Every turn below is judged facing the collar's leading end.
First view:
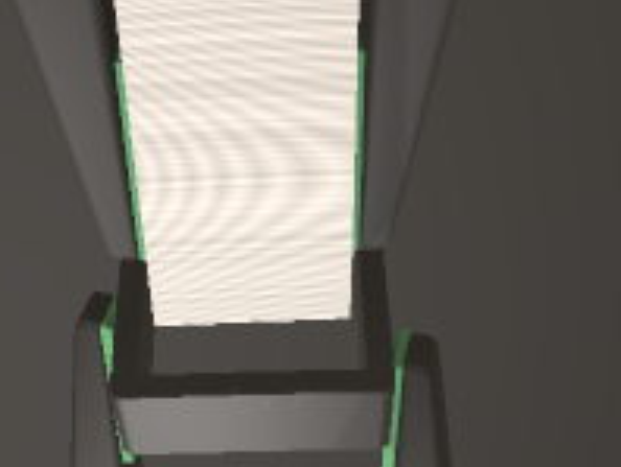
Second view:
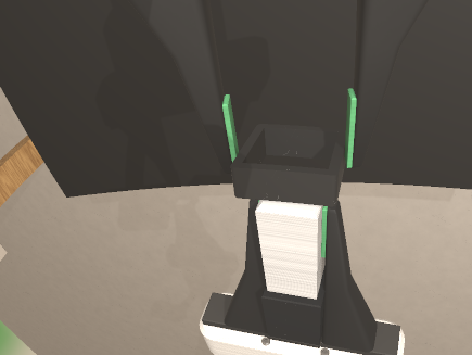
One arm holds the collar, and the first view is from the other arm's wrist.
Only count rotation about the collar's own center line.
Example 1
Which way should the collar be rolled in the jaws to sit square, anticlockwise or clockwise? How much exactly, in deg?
Clockwise, 13.0°
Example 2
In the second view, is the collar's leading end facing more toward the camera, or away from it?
Away
